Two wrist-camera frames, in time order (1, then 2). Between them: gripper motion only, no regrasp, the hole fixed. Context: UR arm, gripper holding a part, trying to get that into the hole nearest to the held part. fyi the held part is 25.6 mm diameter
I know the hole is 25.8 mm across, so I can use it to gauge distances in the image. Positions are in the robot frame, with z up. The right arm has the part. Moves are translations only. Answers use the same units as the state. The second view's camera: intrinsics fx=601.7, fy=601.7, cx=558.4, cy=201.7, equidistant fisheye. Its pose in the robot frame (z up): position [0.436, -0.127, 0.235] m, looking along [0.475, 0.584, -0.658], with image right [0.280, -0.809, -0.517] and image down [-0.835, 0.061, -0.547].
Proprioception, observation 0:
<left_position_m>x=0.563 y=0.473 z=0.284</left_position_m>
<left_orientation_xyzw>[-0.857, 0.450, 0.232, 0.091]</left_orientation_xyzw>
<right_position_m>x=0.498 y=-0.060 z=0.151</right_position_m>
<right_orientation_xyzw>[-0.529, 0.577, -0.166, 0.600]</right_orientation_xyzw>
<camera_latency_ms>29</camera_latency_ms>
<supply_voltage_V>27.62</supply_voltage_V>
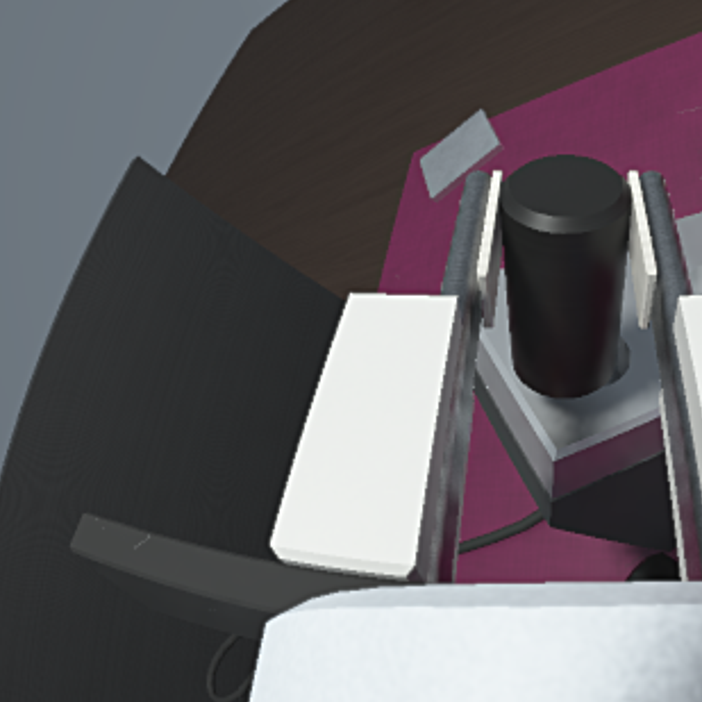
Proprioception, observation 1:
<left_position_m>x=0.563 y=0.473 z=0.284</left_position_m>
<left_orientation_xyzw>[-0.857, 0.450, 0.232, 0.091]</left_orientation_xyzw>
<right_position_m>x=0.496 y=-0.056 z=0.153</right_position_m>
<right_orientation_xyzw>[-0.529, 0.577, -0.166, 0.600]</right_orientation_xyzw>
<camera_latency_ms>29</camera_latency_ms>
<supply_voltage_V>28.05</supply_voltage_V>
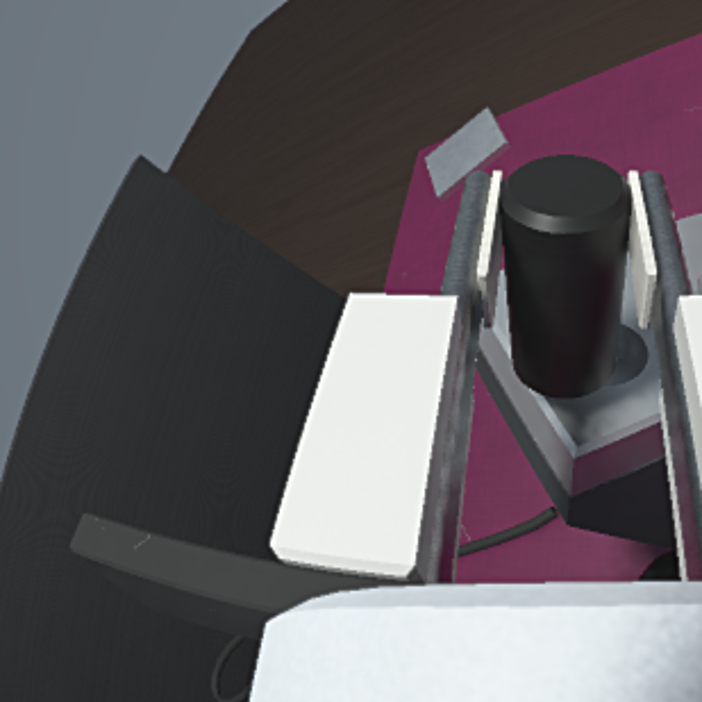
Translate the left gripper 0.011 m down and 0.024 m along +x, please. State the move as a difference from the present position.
x=0.024 y=0.000 z=-0.011
